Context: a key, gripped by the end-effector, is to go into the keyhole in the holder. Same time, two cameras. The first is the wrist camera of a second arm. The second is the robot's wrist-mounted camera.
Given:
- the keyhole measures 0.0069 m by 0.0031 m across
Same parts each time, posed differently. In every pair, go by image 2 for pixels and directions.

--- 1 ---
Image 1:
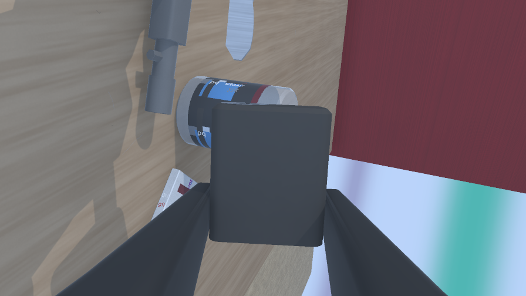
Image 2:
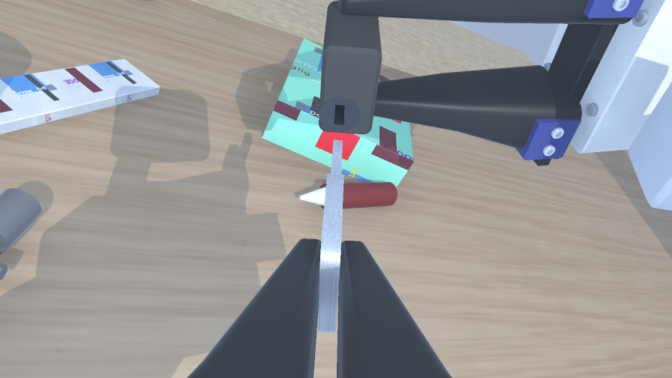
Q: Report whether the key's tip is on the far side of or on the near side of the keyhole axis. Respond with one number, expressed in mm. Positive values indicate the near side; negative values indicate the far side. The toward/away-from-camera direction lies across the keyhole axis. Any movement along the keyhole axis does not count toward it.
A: -2
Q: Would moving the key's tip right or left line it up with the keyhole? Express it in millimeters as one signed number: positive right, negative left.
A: 0
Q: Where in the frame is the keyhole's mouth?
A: (339, 114)
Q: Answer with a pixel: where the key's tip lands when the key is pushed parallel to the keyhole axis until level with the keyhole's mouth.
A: (338, 121)
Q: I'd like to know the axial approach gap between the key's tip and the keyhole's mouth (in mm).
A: 11 mm

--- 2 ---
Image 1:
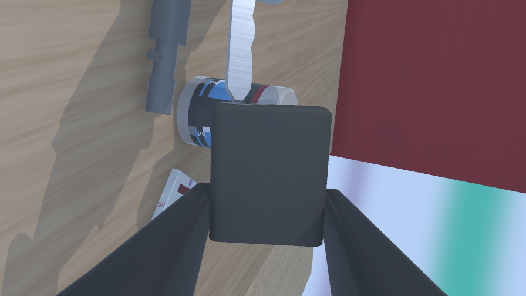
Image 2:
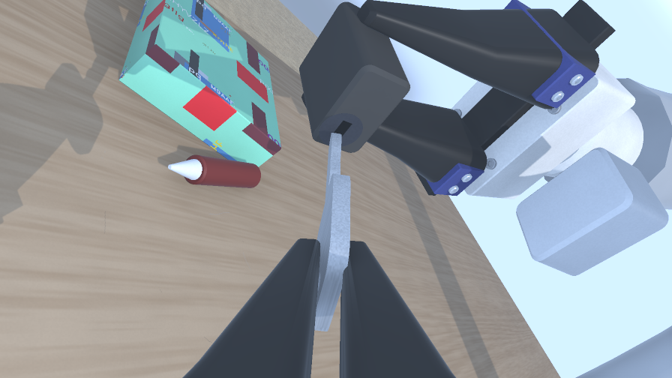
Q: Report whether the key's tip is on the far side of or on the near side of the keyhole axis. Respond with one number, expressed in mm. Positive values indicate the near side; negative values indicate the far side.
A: -1
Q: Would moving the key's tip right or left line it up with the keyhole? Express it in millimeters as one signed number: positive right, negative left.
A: 2
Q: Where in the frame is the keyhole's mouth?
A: (341, 130)
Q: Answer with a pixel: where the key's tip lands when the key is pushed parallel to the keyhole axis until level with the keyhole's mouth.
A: (335, 134)
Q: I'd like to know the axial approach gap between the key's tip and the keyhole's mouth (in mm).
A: 1 mm

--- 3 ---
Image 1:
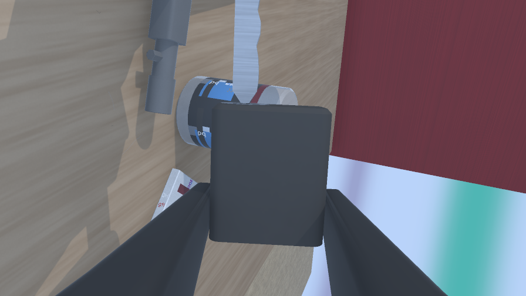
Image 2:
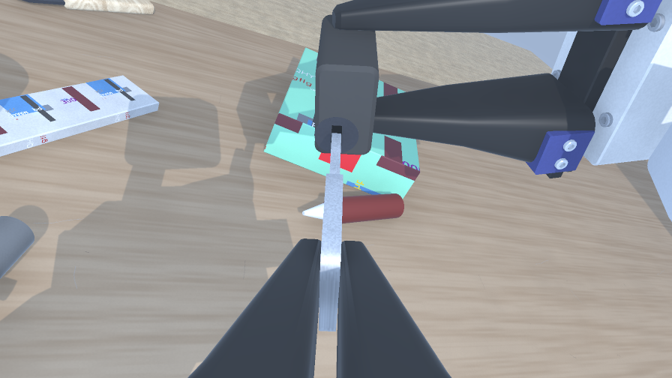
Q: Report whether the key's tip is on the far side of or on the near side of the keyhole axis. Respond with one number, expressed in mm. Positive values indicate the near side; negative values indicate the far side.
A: 0
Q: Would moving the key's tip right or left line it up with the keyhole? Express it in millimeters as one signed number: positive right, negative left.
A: 0
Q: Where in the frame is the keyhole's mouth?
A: (336, 135)
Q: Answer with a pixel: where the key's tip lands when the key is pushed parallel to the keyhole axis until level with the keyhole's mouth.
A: (336, 135)
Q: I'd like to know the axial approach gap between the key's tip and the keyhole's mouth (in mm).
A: 0 mm

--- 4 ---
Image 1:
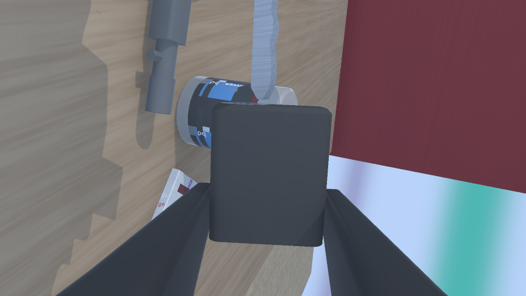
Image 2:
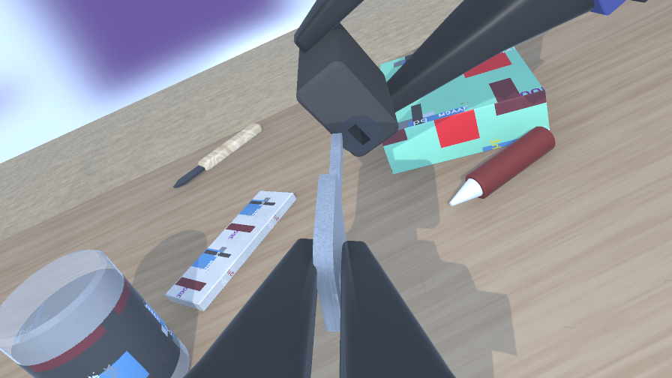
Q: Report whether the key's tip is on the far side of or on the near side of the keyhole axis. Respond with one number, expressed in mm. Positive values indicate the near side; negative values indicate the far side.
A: 1
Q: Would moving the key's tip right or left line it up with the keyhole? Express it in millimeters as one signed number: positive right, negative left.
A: 6
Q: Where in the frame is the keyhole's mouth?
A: (359, 134)
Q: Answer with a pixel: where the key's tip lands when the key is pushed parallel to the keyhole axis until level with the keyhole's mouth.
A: (337, 133)
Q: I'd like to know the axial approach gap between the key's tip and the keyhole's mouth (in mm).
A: 1 mm

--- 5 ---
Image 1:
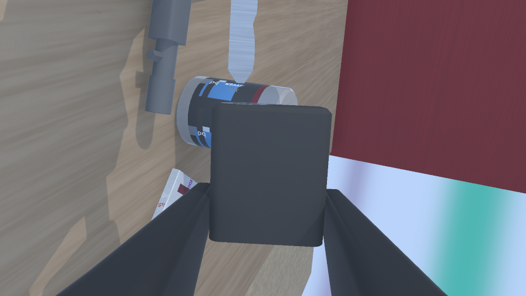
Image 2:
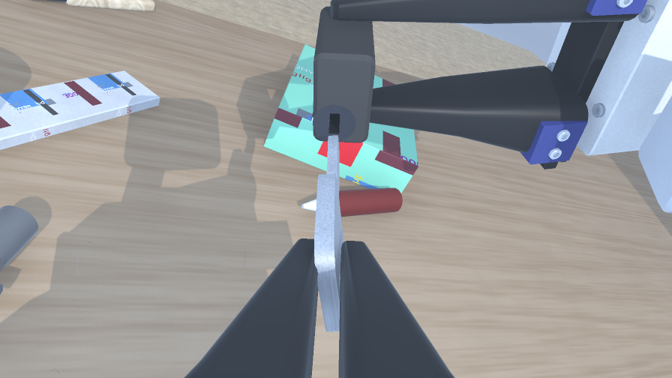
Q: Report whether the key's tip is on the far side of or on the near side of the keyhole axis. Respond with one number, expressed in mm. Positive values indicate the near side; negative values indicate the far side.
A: -1
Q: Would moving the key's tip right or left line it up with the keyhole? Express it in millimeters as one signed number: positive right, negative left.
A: 0
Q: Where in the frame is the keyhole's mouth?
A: (334, 123)
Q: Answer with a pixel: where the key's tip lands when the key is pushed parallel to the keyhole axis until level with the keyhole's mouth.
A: (334, 127)
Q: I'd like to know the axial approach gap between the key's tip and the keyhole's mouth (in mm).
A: 5 mm

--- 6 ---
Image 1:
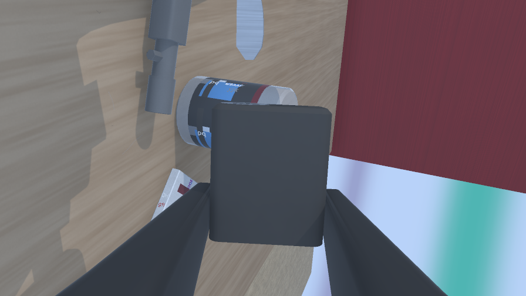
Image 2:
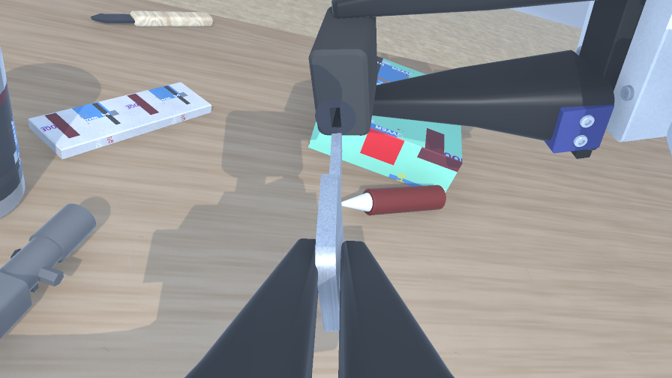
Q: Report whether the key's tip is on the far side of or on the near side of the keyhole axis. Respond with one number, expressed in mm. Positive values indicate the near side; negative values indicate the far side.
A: 1
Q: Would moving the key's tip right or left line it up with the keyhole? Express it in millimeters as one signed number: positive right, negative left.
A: -2
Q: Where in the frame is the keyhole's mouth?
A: (335, 117)
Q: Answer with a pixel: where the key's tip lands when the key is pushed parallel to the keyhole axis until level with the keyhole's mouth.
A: (342, 115)
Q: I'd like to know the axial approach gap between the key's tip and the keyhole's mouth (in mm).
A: 11 mm
